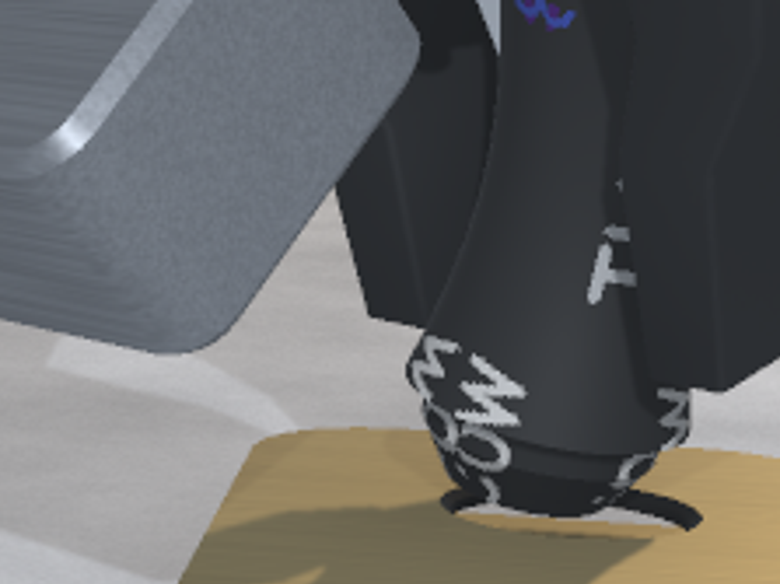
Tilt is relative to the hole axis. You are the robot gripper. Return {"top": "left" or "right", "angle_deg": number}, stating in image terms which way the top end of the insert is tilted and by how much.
{"top": "right", "angle_deg": 9}
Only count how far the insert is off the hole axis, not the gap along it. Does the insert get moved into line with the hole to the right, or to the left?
right
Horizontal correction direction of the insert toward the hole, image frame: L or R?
R
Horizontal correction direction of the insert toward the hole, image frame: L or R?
R
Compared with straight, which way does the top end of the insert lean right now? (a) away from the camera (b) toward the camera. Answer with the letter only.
b
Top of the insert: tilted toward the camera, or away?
Toward
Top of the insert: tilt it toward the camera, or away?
Away
